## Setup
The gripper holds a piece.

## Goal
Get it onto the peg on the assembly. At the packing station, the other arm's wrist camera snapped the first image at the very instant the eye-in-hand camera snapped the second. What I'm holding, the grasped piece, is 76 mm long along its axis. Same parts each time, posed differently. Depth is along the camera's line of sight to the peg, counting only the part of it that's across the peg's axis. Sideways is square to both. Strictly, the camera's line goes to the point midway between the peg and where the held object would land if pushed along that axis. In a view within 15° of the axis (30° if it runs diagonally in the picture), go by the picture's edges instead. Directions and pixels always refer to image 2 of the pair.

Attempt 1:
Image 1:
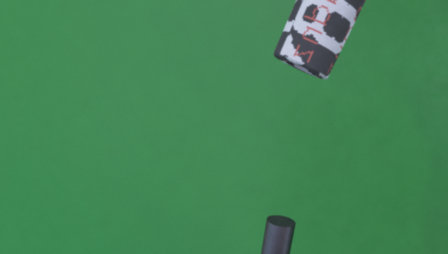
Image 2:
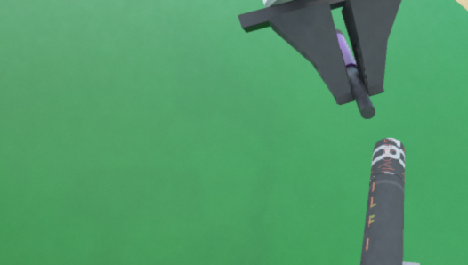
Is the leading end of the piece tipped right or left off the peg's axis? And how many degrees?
16 deg right
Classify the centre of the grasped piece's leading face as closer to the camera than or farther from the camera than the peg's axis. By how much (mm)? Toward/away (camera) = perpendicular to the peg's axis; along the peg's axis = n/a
0 mm
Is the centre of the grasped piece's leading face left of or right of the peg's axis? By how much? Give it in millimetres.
2 mm right

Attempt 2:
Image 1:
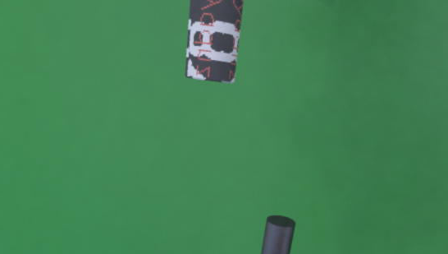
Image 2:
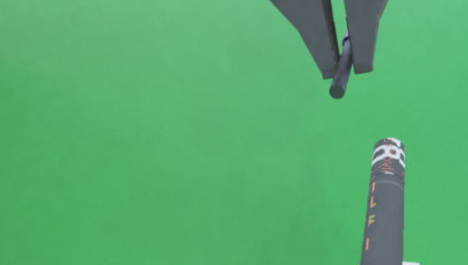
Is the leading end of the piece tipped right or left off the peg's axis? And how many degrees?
0 deg
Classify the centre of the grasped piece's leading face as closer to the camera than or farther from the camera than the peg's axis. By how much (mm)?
4 mm farther
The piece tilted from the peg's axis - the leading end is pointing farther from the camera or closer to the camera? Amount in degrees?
0 deg
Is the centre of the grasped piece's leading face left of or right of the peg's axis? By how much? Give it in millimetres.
23 mm right

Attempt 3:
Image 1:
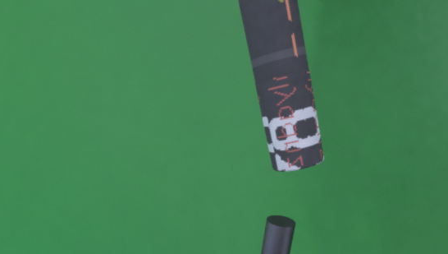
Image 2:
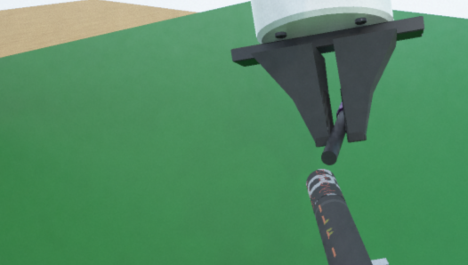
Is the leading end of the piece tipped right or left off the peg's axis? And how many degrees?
18 deg left
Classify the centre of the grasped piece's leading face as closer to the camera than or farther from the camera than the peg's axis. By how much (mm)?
4 mm farther
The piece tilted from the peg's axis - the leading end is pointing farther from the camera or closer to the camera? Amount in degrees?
9 deg farther
